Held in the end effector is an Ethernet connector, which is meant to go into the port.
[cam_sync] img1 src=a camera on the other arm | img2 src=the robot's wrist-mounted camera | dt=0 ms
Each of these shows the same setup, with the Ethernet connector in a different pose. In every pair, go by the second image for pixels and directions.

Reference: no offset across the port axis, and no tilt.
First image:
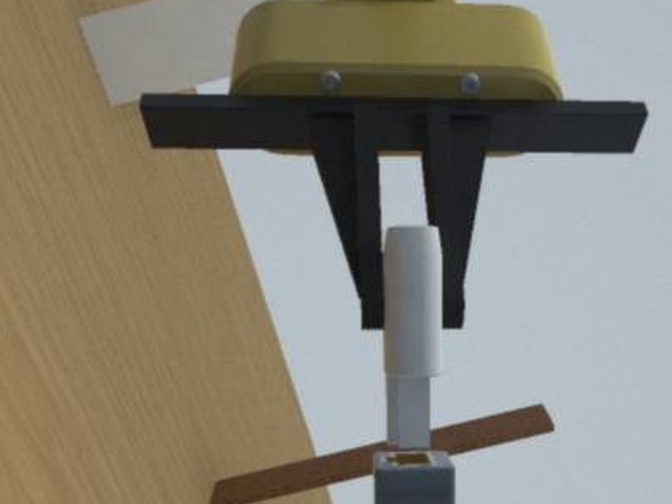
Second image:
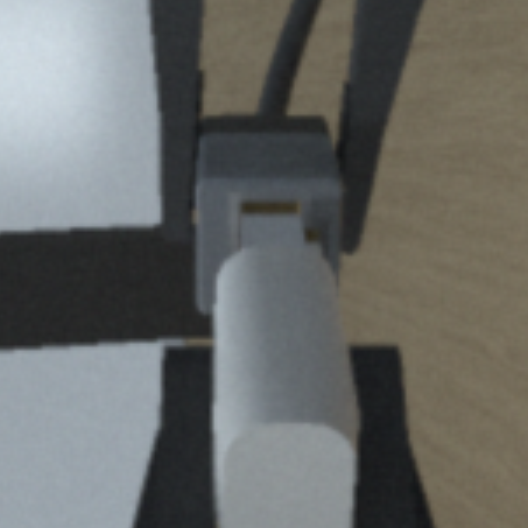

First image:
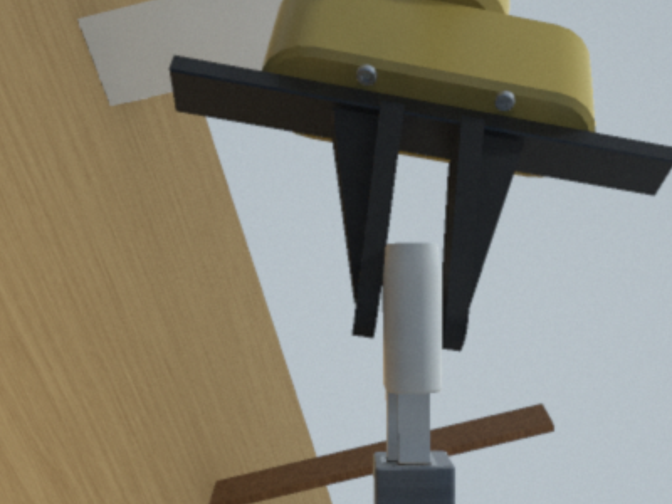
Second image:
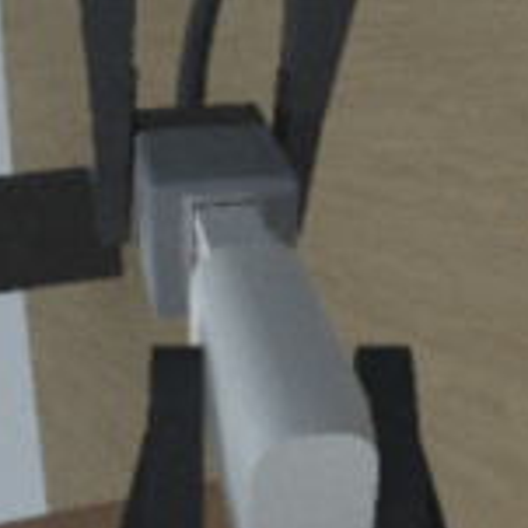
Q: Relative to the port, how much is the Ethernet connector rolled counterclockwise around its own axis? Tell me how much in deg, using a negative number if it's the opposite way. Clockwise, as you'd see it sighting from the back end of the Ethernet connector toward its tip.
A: 0
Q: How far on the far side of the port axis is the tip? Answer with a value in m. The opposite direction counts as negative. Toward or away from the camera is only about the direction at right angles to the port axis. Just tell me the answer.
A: 0.000
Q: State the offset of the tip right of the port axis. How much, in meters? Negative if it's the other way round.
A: 0.000
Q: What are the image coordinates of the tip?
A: (224, 251)

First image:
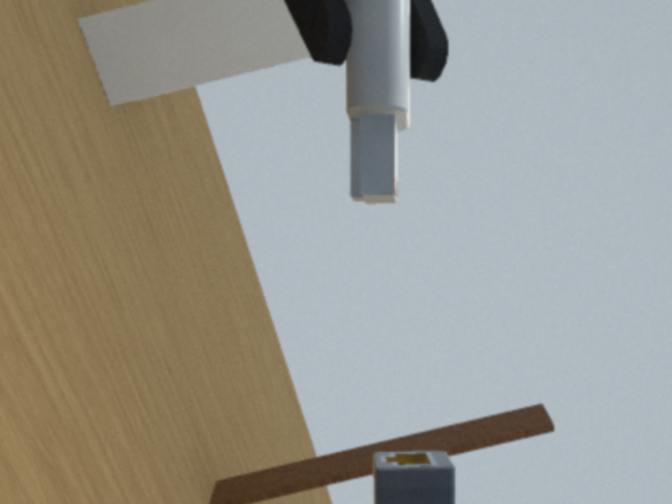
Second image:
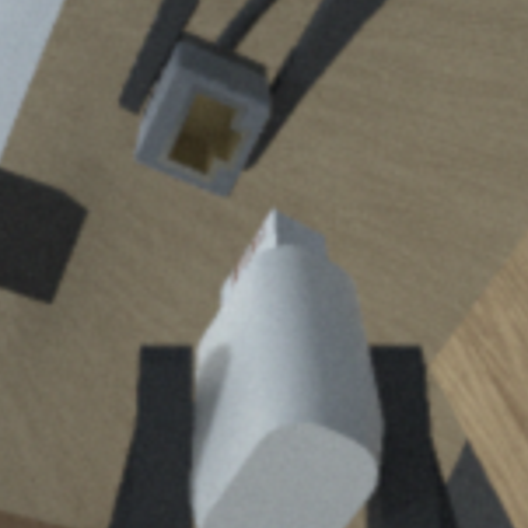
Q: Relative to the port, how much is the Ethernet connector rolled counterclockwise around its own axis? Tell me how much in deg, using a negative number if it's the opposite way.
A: -5
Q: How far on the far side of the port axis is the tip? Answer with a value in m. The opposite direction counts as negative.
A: -0.003
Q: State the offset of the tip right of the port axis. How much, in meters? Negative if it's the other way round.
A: 0.009
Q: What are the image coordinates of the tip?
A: (272, 262)

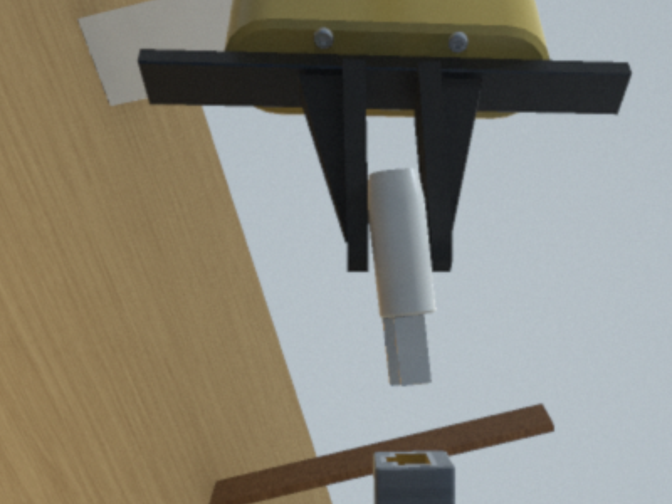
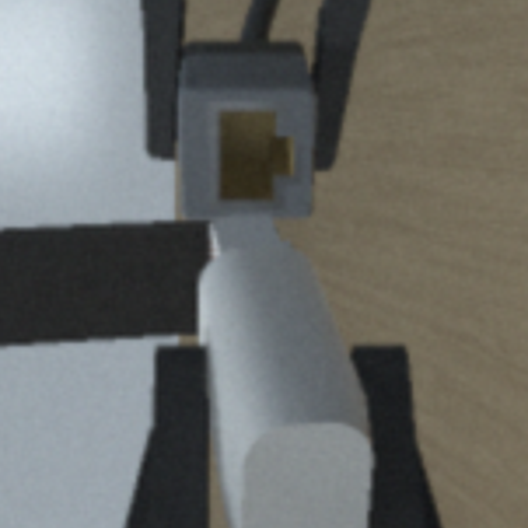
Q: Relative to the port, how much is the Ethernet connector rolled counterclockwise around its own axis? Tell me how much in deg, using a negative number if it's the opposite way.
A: 0
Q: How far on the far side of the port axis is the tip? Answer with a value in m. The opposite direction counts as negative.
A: 0.007
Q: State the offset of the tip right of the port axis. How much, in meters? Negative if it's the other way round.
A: -0.001
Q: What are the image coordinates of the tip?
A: (240, 261)
